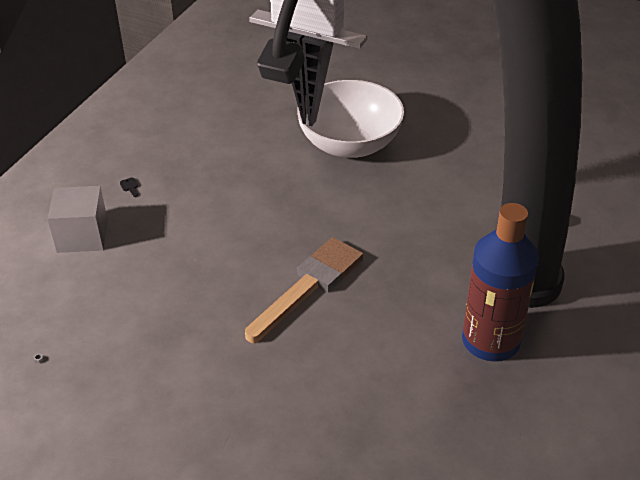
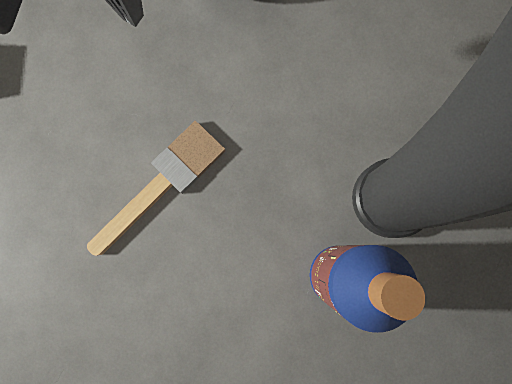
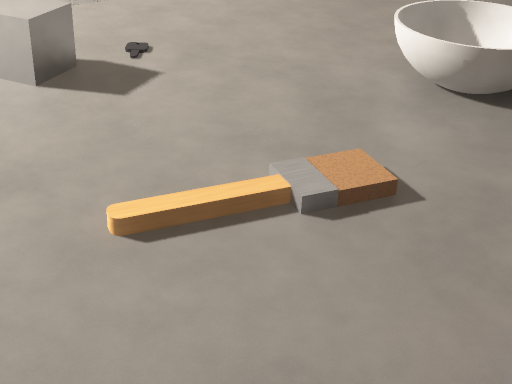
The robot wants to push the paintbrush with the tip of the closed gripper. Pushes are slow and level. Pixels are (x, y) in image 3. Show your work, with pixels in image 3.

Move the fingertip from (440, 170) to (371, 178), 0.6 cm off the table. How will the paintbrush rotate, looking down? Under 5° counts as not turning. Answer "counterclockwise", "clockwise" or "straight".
Center of mass: (281, 188)
The line of the push goes through the center of mass.
That leaves almost no lever to turn it.
Answer: straight
